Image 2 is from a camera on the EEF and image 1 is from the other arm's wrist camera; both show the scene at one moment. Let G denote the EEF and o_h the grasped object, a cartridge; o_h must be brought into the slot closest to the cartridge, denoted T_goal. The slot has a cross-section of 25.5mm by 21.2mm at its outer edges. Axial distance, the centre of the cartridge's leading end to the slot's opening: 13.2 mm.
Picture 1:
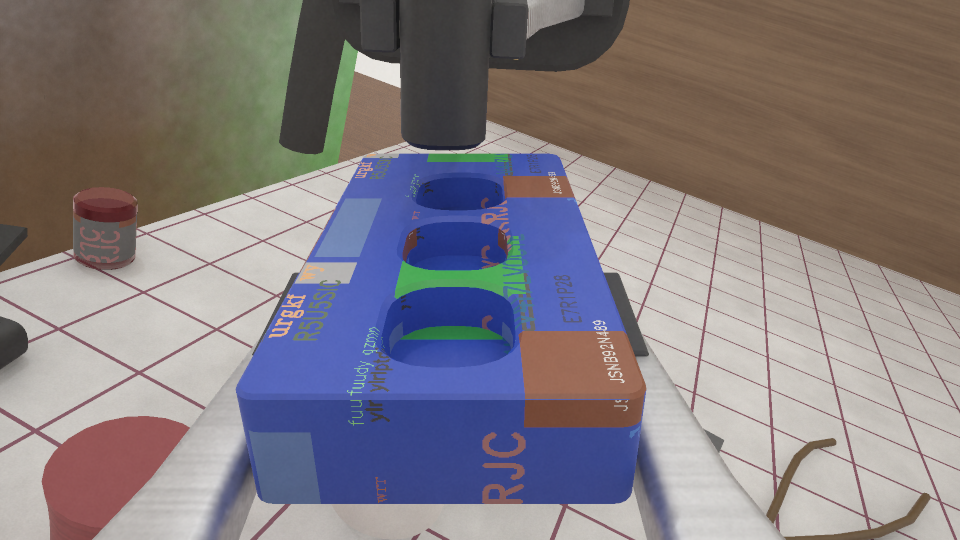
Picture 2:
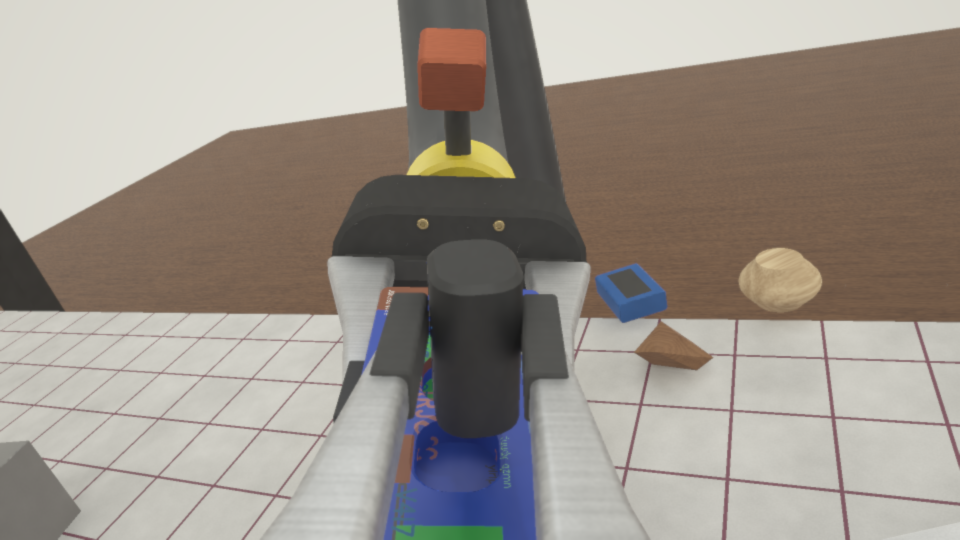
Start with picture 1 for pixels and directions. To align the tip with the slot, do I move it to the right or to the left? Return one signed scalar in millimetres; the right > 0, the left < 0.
4.0
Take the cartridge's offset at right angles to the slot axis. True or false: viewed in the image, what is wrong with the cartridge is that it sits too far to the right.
False
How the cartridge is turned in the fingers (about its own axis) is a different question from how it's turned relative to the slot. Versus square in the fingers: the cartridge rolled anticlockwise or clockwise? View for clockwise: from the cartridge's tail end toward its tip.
anticlockwise
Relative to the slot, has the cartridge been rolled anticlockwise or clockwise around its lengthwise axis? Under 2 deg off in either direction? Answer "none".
anticlockwise
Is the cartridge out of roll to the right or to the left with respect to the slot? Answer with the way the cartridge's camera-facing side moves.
right
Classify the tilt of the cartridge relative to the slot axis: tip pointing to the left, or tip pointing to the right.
left
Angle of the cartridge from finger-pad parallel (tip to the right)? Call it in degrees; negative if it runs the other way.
0.0
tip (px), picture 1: [442, 138]
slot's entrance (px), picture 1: [460, 190]
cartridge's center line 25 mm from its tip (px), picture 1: [444, 26]
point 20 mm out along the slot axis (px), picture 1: [458, 108]
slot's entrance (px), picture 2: [457, 449]
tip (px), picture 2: [475, 407]
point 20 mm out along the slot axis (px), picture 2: [459, 385]
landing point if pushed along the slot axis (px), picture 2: [473, 449]
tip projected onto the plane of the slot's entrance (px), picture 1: [443, 190]
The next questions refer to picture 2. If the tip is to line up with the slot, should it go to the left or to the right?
left
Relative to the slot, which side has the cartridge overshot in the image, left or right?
Right
